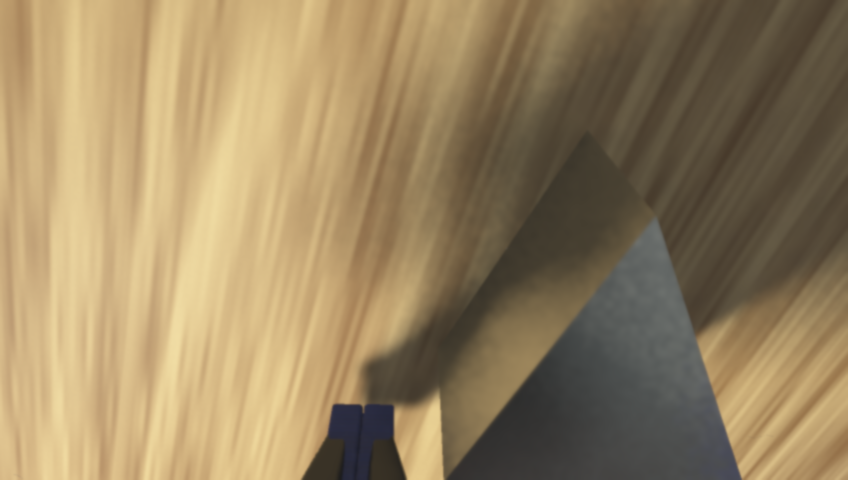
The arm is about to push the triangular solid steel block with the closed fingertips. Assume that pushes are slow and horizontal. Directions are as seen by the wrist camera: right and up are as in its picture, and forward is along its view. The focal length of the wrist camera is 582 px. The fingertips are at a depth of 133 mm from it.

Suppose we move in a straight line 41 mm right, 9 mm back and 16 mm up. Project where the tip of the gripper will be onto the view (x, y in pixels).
[549, 362]

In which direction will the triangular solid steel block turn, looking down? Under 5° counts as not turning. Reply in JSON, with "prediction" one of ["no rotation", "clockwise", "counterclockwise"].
{"prediction": "no rotation"}

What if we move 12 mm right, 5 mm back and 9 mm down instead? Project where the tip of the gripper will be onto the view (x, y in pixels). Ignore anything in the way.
[417, 473]

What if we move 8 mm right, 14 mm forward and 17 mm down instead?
[401, 476]
